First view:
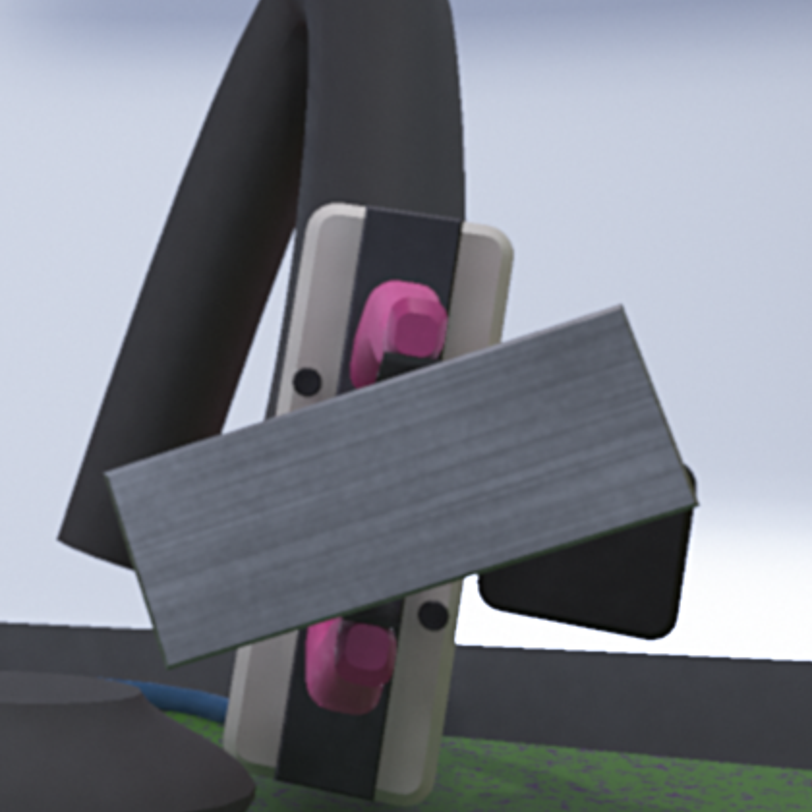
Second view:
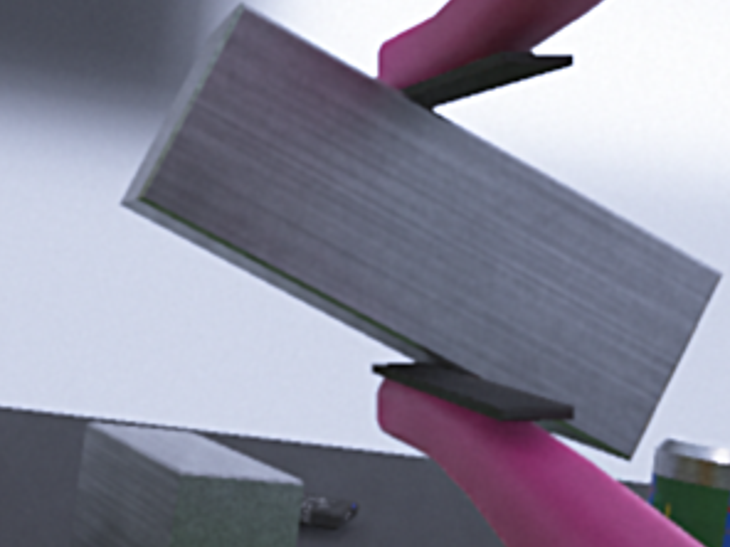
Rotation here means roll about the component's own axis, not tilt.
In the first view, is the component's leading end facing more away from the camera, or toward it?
toward
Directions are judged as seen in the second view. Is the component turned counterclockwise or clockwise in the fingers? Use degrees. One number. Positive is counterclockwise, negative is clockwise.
-28.0
